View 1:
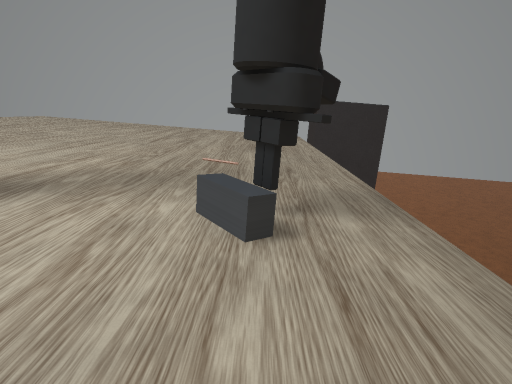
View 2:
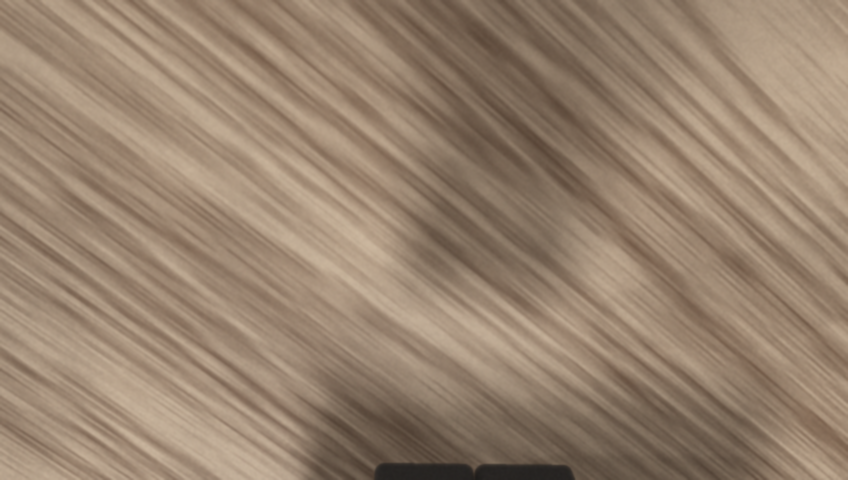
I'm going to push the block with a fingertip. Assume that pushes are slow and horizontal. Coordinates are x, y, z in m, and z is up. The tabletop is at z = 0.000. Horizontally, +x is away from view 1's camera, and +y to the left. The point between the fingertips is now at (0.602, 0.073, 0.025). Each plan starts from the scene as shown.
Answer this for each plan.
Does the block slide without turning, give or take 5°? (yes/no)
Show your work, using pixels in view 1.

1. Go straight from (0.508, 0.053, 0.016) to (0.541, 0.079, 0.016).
Center of mass: (232, 203)
Path: (298, 238) to (257, 217)
Looking along the push, its line passes 0.001 m left of the center of mass.
That leaves almost no lever to turn it.
Answer: yes

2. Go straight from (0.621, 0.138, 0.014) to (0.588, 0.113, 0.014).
Center of mass: (232, 203)
Path: (196, 188) to (218, 199)
The line of the push goes through the center of mass.
That leaves almost no lever to turn it.
Answer: yes

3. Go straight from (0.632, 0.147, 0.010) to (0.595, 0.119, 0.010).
Center of mass: (232, 203)
Path: (189, 189) to (212, 201)
The line of the push goes through the center of mass.
That leaves almost no lever to turn it.
Answer: yes

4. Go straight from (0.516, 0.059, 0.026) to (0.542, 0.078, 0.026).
Center of mass: (232, 203)
Path: (289, 217) to (259, 204)
The line of the push goes through the center of mass.
That leaves almost no lever to turn it.
Answer: yes

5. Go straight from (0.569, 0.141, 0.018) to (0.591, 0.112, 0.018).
Center of mass: (232, 203)
Path: (181, 198) to (220, 194)
Looking along the push, its line passes 0.024 m left of the center of mass.
Pushing on the left turns it clockwise.
Answer: no

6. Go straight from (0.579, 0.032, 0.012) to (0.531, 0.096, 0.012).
Center of mass: (232, 203)
Path: (310, 211) to (232, 226)
Looking along the push, its line passes 0.033 m left of the center of mass.
Pushing on the left turns it clockwise.
Answer: no
